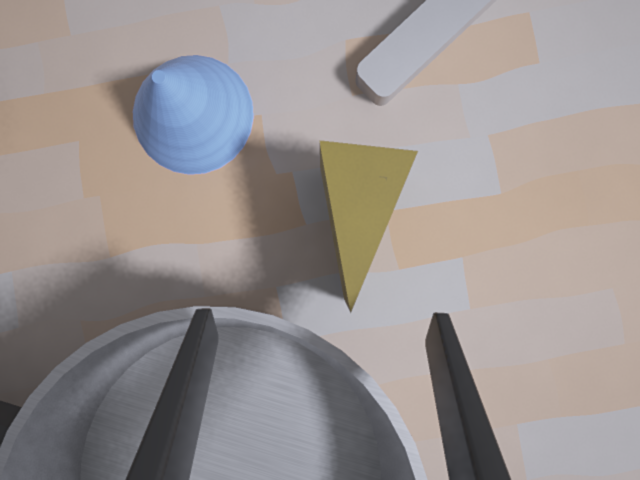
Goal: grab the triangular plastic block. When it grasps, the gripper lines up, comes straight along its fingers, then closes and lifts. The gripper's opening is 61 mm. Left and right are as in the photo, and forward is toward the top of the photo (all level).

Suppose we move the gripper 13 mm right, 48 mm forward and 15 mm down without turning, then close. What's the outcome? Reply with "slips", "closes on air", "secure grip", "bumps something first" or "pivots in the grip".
secure grip

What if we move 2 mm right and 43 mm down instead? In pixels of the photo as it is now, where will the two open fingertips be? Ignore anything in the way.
[248, 305] and [406, 308]

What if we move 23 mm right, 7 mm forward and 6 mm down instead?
[296, 295] and [500, 299]

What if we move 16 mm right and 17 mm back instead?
[270, 384] and [485, 388]

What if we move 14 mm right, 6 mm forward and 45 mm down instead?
[279, 289] and [436, 292]

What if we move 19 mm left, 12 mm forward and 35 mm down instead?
[187, 275] and [353, 278]

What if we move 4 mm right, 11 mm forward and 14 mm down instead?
[239, 279] and [430, 283]
